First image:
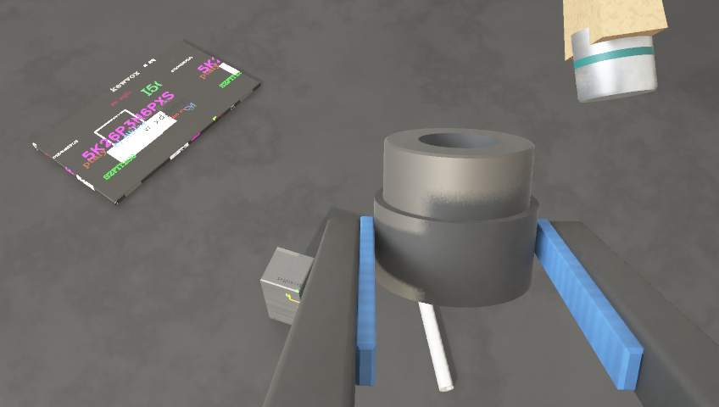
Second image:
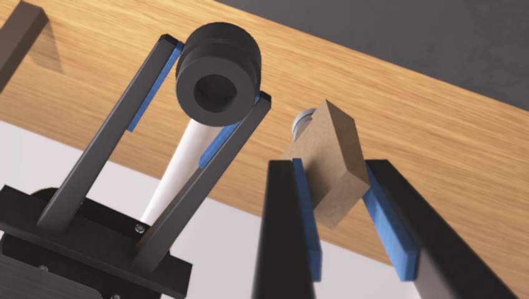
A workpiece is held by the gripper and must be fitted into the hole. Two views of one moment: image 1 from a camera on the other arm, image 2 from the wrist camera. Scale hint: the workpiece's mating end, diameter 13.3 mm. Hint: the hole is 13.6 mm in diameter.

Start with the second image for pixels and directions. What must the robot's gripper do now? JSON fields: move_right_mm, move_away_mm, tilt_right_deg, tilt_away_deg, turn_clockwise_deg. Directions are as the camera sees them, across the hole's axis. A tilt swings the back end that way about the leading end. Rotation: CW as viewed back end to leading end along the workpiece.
{"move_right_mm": -30.3, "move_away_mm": -7.8, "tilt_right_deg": 0, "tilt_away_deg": 16, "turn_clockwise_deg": 0}
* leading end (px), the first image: (617, 96)
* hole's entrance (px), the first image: (458, 140)
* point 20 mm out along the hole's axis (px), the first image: (465, 15)
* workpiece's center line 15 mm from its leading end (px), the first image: (607, 12)
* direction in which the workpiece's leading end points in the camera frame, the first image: [0.14, 0.99, 0.04]
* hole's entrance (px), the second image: (215, 94)
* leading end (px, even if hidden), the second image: (313, 128)
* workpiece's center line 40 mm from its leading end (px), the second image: (332, 181)
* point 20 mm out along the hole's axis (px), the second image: (208, 130)
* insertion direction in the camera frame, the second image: [0.01, -0.59, 0.81]
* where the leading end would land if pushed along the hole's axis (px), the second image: (311, 117)
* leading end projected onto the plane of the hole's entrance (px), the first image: (612, 131)
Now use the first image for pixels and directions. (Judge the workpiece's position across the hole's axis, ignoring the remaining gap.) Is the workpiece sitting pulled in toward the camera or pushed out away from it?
Pushed out away from the camera, 18 mm.
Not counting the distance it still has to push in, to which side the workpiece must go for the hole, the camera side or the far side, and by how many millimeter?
To the camera side, 18 mm.
